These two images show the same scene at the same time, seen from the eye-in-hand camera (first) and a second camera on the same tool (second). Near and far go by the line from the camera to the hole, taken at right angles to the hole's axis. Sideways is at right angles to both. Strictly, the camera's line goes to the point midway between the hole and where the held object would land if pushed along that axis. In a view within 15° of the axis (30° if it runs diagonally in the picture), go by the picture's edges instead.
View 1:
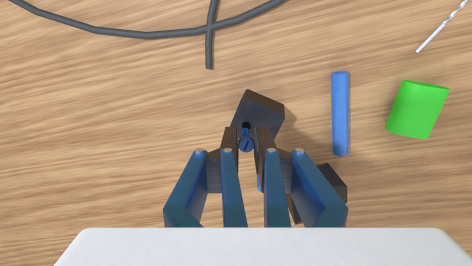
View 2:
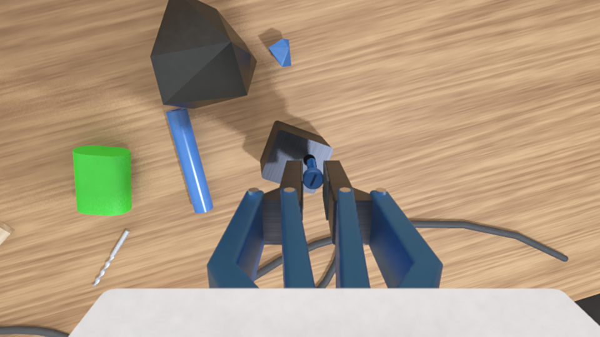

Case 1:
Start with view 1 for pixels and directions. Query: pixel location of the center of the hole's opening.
(246, 126)
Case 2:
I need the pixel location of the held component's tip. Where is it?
(245, 131)
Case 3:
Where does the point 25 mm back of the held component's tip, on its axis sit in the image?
(246, 143)
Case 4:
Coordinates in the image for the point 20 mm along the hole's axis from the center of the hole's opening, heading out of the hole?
(243, 135)
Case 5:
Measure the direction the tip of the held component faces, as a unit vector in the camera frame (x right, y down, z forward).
[0.00, -0.35, 0.94]
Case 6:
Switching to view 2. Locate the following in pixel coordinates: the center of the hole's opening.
(309, 160)
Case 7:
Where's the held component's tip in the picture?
(311, 162)
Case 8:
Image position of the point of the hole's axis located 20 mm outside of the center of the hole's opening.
(314, 170)
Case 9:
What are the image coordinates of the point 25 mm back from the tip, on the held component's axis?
(312, 177)
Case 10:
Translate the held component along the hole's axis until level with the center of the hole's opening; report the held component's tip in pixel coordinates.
(309, 158)
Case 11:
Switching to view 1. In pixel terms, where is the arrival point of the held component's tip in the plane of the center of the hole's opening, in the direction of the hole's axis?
(246, 127)
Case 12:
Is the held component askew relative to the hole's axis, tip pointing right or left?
left
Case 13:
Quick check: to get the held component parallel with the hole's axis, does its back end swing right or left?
left
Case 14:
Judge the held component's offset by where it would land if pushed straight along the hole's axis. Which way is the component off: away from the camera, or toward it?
away
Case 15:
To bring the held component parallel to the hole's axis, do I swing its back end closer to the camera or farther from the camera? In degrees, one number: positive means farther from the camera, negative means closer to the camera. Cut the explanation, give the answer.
3.7
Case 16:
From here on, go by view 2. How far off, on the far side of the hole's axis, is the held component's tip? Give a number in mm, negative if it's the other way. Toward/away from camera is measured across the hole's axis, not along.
-0.9
